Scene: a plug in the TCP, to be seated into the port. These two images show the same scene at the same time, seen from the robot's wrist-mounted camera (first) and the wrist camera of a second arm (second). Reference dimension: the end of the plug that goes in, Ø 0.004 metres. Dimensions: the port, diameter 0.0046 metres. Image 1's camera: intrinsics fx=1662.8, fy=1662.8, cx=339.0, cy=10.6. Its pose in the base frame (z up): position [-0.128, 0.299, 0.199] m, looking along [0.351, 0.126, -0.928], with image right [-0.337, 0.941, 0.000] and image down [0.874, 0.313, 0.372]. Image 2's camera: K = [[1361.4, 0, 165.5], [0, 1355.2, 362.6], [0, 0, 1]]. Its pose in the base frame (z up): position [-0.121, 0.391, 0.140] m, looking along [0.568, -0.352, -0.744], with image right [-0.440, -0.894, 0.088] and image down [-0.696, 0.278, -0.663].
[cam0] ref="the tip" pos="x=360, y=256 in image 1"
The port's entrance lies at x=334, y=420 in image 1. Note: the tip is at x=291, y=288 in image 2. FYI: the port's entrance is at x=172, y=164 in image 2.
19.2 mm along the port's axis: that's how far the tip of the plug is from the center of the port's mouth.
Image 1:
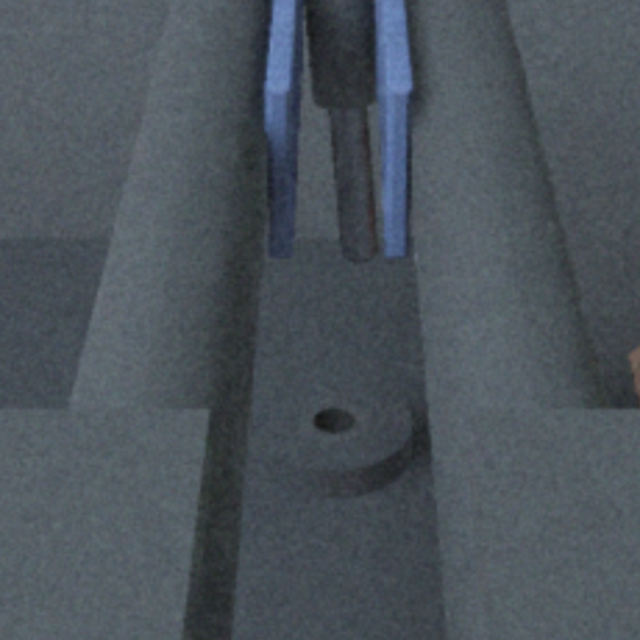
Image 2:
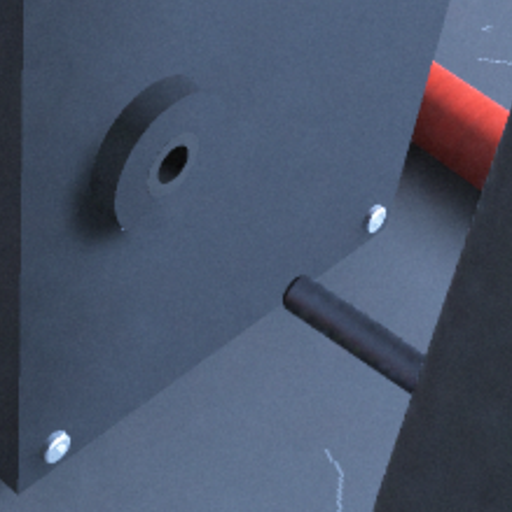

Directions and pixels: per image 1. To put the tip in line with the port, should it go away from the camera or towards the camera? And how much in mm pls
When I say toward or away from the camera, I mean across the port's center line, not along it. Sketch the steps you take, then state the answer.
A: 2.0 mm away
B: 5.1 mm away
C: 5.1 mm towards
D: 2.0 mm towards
Image 1: tip at x=360, y=256, port at x=334, y=420
Image 2: tip at x=291, y=288, port at x=172, y=164
Let g be the gap along the axis, d the offset away from image 1's camera, and s the offset to the right in image 1
s ≈ 2.8 mm
In image 1 it looks 16.8 mm out along the axis: 0.81 g + 0.58 d - 0.01 s = 16.8
In image 2 it looks 3.4 mm across the axis (down is positive): 0.68 d + 0.73 s = 3.4
Solving: g = 19.3 mm, d = 2.0 mm
Answer: D
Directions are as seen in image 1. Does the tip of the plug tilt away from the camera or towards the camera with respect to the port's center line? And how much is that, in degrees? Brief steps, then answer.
If it were straight, the plug would be seen about 60° from end-on
It's seen about 63° from end-on
Its back end leans 63 - 60 = 3° away from the camera, so its tip points towards the camera
Answer: towards, 3°
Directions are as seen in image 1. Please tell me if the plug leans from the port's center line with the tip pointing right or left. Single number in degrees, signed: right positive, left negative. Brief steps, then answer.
Tip at x=360, y=256
20 mm back along its center line: x=345, y=79
If it were straight, that would be at x=361, y=82
The difference has a component of 15.6 px left
At about 9.92 px/mm, that's 15.6 / 9.92 = 1.6 mm
Its back end leans asin(1.6 / 20) = 5° that way, so its tip points right
Answer: 5
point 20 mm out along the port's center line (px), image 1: x=333, y=259
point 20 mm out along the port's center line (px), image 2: x=318, y=265
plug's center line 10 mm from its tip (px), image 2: x=373, y=344
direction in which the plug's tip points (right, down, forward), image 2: [-0.76, -0.56, 0.33]
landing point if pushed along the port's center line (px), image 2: x=152, y=190
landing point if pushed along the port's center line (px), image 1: x=359, y=409
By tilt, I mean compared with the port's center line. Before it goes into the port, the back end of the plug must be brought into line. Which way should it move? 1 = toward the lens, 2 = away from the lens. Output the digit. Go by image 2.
1
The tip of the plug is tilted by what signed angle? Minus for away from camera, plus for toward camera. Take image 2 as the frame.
+5°
